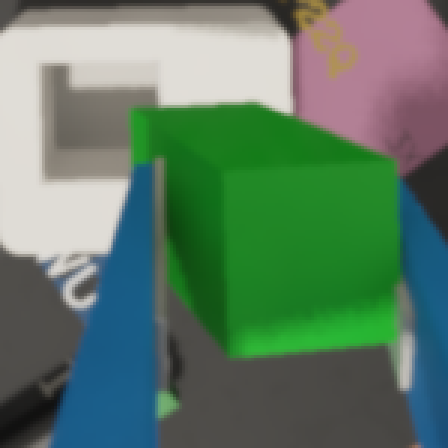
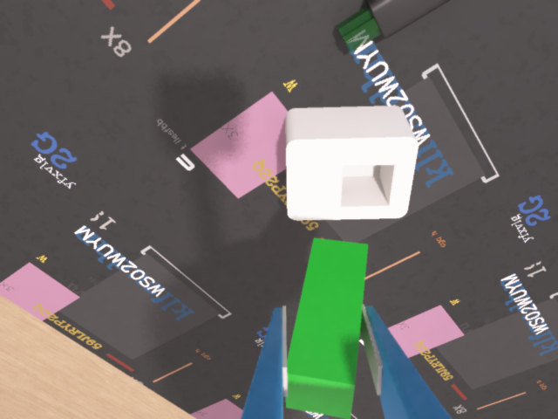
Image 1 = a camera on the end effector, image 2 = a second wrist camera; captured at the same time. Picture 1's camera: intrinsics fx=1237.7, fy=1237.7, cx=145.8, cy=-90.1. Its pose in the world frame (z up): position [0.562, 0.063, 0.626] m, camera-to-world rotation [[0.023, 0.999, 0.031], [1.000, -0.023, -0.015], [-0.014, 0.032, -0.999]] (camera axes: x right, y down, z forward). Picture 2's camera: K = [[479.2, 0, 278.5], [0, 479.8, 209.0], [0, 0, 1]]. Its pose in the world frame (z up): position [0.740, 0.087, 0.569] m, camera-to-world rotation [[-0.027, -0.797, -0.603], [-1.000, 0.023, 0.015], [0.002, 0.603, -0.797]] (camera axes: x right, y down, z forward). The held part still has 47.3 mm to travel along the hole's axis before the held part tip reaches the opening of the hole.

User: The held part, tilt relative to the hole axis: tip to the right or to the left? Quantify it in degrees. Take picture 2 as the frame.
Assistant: 12.4 degrees right

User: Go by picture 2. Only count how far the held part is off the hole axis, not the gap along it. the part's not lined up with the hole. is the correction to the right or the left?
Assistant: to the right

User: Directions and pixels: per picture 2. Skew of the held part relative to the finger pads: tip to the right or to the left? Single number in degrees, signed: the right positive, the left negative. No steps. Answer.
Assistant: 11.9

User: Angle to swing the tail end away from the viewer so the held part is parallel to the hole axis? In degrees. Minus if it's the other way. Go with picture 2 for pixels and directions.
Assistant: -0.6
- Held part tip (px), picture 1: (195,168)
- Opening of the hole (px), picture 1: (100,121)
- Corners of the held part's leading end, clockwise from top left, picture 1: (130,107), (256,100), (260,229), (133,238)
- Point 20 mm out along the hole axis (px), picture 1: (94,143)
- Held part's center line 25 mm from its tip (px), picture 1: (237,199)
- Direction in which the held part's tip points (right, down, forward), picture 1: [-0.19, 0.03, 0.98]
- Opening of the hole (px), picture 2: (366,187)
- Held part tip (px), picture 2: (339,259)
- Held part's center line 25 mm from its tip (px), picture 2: (331,310)
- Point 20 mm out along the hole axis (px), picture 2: (373,213)
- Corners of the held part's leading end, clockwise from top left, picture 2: (313,237), (368,244), (363,280), (313,274)
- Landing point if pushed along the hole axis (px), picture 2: (329,191)
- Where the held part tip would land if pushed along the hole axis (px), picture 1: (189,111)

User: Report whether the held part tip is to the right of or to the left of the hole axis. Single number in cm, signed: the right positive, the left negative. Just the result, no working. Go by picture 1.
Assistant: 1.8

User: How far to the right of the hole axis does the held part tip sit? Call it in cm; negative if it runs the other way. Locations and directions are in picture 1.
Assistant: 1.8
